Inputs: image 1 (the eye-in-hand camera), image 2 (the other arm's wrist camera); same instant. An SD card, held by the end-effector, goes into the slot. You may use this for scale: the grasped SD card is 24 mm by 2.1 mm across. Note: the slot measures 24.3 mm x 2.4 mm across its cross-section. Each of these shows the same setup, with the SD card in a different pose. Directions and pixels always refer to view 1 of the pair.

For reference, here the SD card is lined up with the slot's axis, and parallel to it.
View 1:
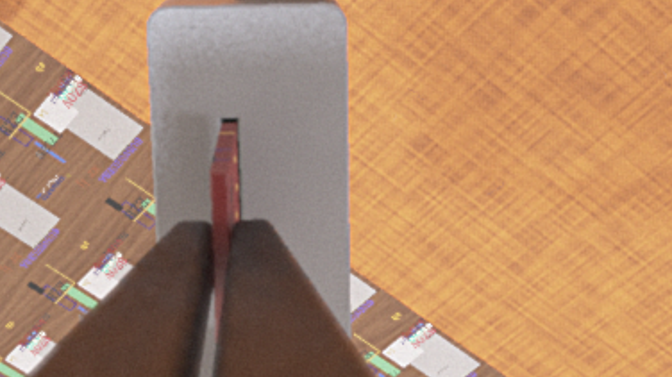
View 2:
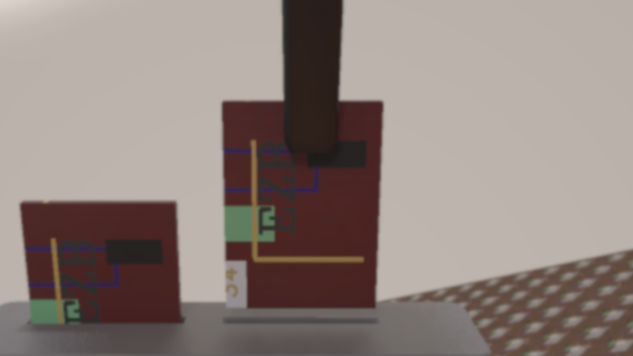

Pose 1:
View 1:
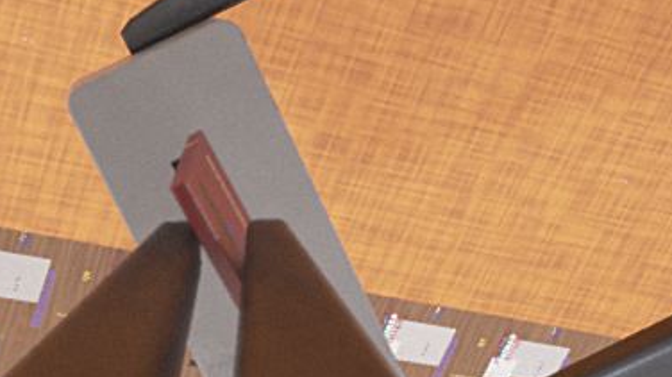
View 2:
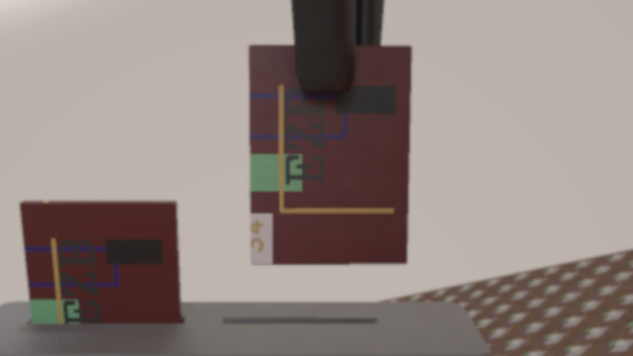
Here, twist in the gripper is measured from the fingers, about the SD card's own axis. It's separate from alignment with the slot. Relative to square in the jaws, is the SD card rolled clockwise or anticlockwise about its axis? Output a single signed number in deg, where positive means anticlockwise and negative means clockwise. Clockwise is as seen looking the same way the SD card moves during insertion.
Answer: 26
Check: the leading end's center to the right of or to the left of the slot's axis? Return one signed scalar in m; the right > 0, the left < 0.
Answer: 0.0020
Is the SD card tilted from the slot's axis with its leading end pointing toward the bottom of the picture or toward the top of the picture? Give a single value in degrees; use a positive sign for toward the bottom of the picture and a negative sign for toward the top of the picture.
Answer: -5
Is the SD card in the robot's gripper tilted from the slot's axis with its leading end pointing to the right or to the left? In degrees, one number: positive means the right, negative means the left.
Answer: 9
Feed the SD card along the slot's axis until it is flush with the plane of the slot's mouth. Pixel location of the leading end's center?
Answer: (226, 194)
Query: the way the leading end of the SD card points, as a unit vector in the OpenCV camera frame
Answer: [-0.04, -0.23, 0.97]
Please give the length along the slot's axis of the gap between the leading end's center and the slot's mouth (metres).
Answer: 0.0104

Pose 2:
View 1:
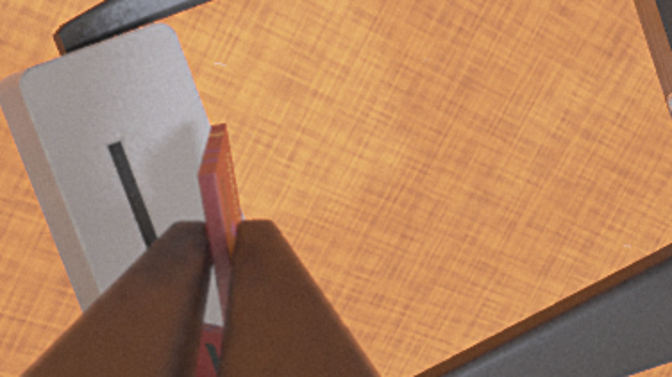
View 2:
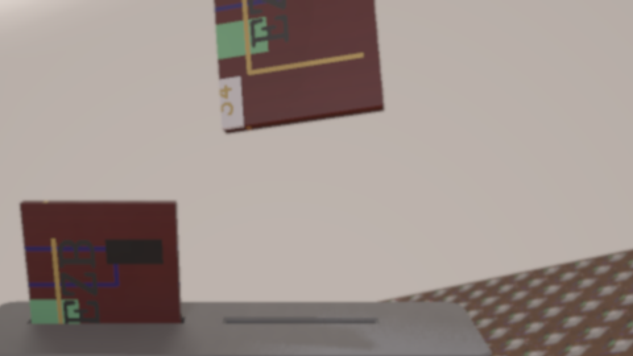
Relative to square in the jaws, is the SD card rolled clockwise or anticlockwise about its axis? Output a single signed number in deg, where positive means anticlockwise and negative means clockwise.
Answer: 8
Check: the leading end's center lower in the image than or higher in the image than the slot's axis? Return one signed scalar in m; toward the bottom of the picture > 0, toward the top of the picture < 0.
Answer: -0.0010
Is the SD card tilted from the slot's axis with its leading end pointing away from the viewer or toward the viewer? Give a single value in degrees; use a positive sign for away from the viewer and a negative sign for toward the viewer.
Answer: 25
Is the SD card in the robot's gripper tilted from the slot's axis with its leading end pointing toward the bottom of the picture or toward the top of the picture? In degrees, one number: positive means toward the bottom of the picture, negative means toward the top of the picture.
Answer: -14
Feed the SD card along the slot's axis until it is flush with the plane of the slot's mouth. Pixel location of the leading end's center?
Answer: (155, 206)
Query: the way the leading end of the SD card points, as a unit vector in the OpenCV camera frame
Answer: [-0.04, -0.23, 0.97]
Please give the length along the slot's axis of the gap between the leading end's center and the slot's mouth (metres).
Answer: 0.0316
